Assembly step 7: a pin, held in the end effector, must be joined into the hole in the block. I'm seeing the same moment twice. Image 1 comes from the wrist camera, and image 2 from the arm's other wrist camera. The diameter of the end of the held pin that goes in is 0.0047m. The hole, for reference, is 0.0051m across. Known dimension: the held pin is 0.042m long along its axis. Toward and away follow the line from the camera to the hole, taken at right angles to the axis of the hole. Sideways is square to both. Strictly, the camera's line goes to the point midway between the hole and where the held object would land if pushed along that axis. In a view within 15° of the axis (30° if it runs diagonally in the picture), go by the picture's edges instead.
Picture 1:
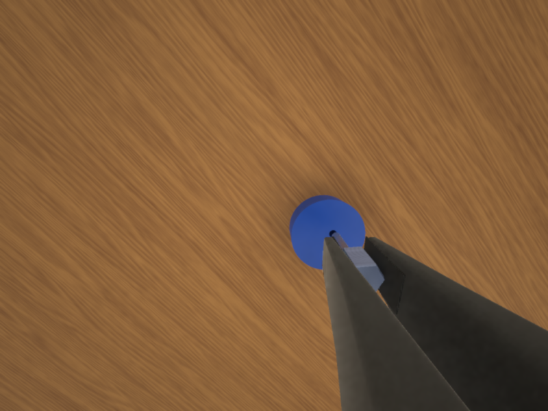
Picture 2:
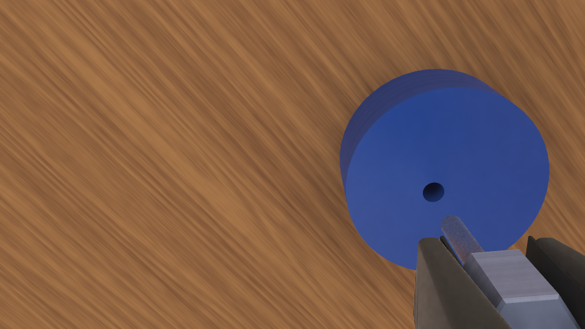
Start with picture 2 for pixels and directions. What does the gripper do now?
Tilt the pin's rear end 2.5° left and 3.9° to the far side, pivoting on its tip. Shift the pin 3.0 mm to the near side. Then push it straight in.
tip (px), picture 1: (335, 236)
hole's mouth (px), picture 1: (333, 233)
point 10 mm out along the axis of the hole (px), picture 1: (337, 239)
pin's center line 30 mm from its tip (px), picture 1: (354, 263)
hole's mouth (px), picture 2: (433, 192)
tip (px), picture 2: (450, 224)
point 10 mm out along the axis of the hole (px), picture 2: (444, 211)
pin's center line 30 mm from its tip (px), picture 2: (500, 295)
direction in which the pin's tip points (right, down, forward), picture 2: [0.00, -0.29, 0.96]
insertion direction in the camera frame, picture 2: [0.00, -0.37, 0.93]
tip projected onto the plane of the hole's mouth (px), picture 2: (438, 202)
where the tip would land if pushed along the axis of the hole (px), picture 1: (331, 229)
